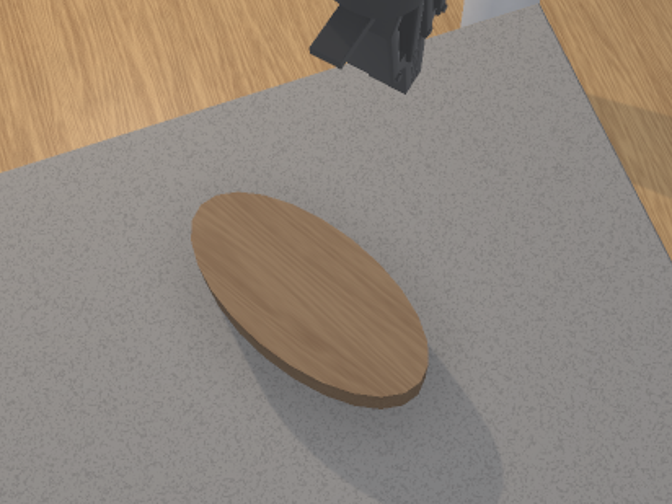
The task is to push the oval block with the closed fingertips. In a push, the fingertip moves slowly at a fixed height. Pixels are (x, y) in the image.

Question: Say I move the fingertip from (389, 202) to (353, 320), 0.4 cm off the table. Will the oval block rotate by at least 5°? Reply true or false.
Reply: true
